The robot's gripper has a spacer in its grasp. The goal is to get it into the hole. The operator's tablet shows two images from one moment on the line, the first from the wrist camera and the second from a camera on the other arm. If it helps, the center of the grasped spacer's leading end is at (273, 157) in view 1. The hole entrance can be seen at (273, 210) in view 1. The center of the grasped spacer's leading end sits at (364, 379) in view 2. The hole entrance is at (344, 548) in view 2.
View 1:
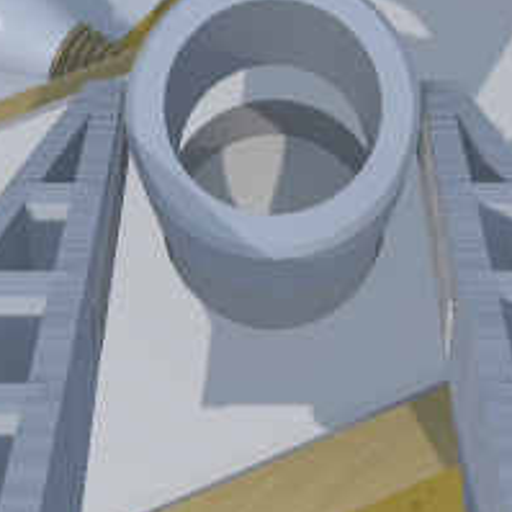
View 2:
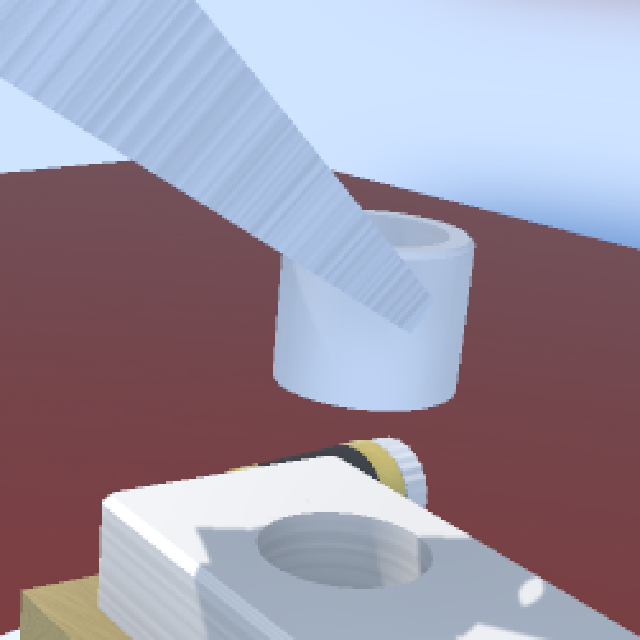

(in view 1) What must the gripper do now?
It's lined up and straight, so slide it straight in.
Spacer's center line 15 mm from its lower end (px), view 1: (273, 129)
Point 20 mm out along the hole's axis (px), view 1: (273, 181)
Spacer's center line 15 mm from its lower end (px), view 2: (372, 299)
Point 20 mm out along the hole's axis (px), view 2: (355, 450)
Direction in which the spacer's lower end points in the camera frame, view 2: [-0.08, 0.92, 0.38]
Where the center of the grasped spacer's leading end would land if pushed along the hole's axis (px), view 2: (345, 548)
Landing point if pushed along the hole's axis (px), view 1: (273, 209)
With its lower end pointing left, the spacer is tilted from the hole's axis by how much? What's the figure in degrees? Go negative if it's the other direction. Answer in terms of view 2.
0
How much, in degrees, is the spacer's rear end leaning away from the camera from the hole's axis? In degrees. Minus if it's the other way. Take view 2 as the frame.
0
